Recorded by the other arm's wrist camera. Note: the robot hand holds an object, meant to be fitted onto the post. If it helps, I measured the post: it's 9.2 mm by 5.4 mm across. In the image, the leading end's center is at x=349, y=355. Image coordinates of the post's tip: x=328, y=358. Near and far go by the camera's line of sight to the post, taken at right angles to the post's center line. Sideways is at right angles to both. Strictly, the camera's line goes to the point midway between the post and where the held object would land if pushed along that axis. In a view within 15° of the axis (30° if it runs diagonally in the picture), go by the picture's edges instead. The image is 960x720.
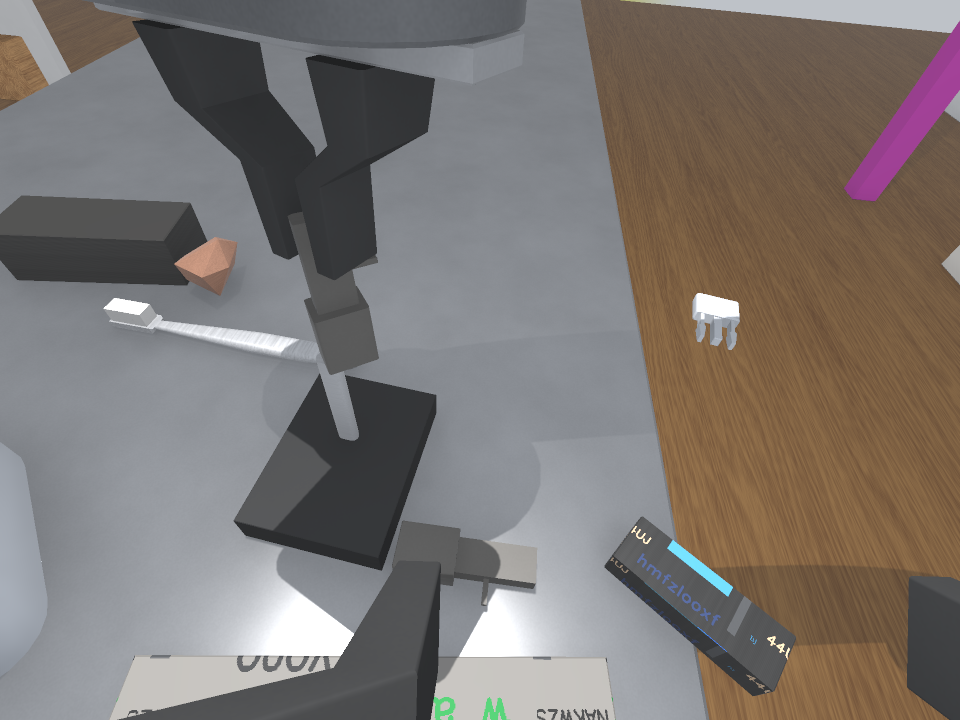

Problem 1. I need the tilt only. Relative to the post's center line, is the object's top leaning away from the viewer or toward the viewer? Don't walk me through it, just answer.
away

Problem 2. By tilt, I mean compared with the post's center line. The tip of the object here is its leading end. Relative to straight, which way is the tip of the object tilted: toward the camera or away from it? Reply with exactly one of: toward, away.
toward

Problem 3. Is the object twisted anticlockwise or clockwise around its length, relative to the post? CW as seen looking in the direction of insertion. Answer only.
anticlockwise

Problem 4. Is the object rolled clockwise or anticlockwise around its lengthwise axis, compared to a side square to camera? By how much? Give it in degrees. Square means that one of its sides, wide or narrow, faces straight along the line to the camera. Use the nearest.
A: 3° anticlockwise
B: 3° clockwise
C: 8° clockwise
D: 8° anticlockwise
D

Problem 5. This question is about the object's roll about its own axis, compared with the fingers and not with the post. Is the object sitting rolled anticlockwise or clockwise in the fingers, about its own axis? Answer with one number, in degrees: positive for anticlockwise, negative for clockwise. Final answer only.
-29

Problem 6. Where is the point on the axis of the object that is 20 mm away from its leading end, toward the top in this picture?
x=338, y=312

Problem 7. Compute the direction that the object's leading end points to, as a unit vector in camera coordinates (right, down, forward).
[0.00, 0.73, 0.69]

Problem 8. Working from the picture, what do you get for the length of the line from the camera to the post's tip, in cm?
18.3 cm

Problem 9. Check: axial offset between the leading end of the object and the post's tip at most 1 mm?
yes

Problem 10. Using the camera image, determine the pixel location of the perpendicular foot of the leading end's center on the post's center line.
x=327, y=356

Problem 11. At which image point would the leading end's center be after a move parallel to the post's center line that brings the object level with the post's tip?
x=349, y=357
